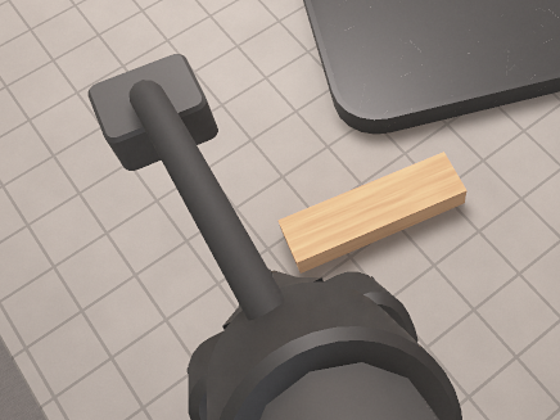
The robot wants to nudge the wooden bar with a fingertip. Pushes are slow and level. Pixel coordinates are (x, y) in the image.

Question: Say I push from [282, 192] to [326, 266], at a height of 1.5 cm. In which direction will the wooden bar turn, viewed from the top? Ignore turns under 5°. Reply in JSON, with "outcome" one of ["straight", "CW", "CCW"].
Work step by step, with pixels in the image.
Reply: In the image, it goes mostly down.
The center of mass is at [373, 211].
The push's line passes left of the center of mass.
Pushing down, left of the center of mass, turns it counterclockwise.
Answer: {"outcome": "CCW"}
